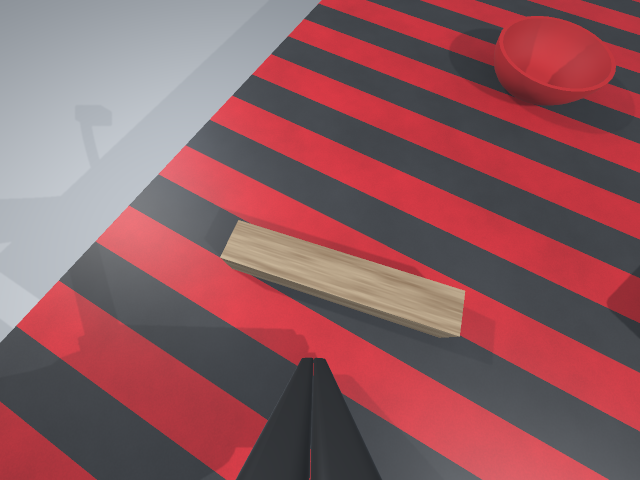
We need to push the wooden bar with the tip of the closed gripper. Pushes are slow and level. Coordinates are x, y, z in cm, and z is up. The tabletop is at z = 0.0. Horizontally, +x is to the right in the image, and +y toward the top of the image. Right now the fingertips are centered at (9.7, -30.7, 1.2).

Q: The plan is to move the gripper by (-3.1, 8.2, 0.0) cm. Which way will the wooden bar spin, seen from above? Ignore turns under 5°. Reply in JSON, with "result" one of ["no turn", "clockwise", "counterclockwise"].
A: {"result": "clockwise"}
